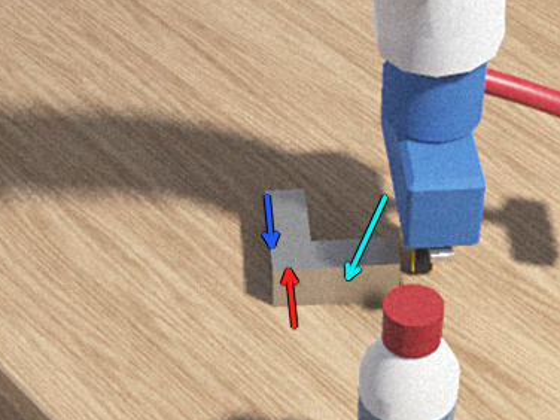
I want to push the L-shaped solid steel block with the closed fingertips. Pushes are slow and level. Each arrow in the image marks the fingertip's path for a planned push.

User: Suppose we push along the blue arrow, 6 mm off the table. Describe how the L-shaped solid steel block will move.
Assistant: It slides, and turns counterclockwise by about 15° (seen from above).
